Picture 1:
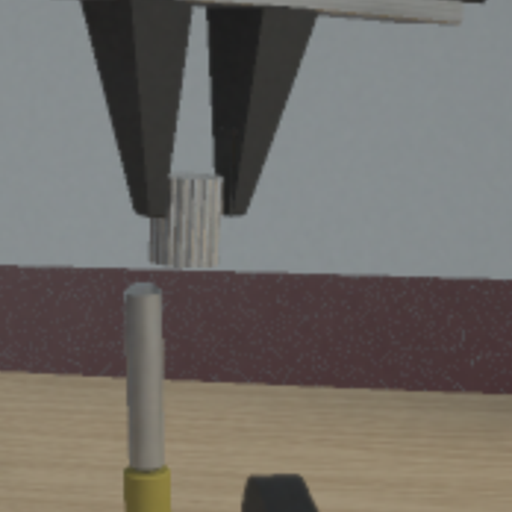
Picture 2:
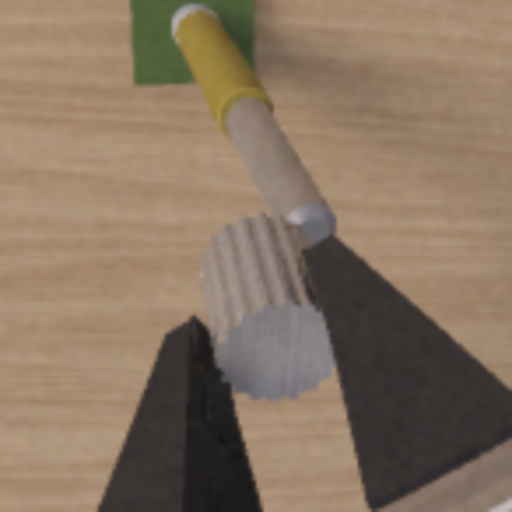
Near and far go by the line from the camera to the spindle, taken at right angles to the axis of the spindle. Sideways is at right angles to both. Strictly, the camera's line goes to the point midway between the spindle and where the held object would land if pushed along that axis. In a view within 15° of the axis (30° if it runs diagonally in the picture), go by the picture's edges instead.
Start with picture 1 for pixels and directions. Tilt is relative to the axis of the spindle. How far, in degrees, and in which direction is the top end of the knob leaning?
4° to the right
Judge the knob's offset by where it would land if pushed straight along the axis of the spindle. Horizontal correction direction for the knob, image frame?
left
